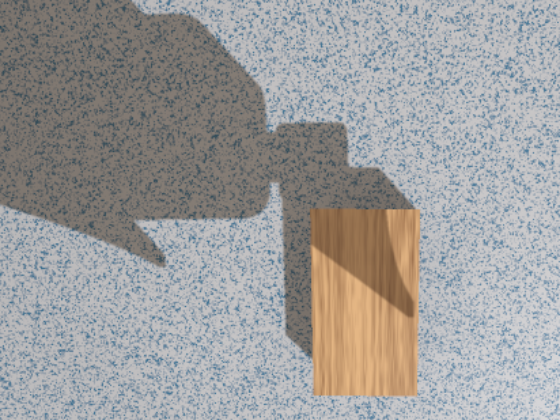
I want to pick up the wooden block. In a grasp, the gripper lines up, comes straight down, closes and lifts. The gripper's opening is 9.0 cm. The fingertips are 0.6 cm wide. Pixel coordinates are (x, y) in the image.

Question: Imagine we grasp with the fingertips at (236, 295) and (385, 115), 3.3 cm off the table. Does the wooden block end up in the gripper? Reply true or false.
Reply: false
